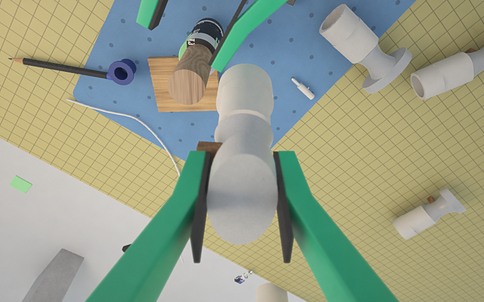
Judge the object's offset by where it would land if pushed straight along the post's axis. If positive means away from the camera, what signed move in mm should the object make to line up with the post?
+9 mm

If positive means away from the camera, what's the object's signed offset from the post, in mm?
-9 mm

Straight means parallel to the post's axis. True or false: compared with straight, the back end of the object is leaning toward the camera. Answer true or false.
false

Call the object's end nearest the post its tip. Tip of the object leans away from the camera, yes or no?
No

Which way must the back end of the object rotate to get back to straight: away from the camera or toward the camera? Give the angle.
Toward the camera, 8°

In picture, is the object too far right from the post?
Yes
